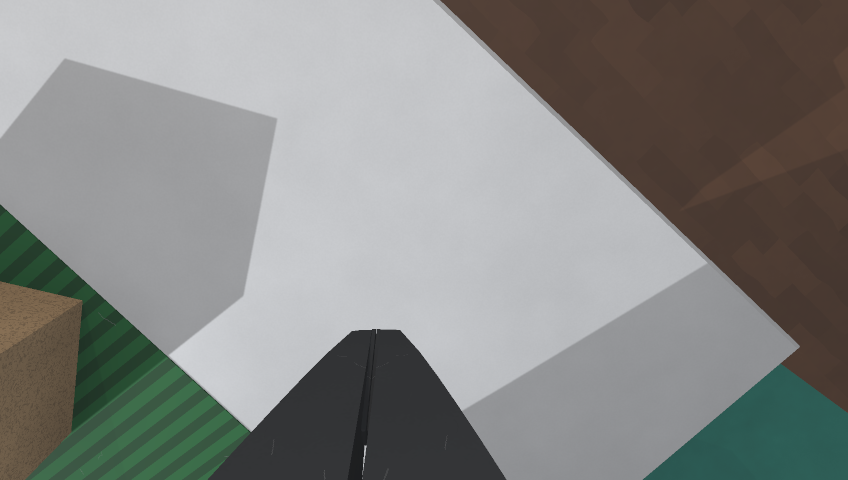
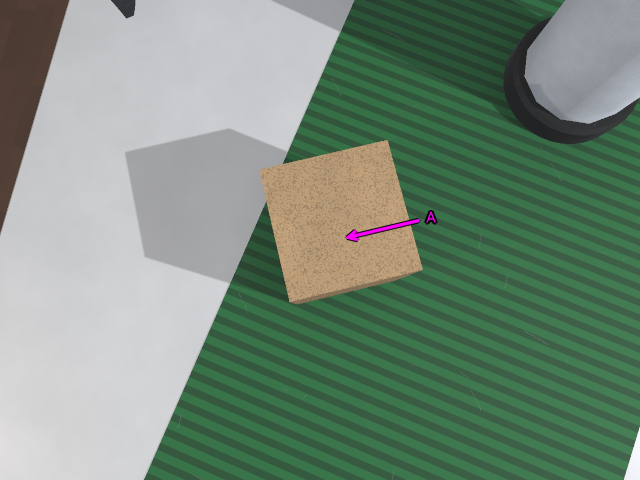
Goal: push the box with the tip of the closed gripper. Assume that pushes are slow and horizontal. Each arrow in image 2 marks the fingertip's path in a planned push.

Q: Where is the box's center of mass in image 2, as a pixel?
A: [336, 232]
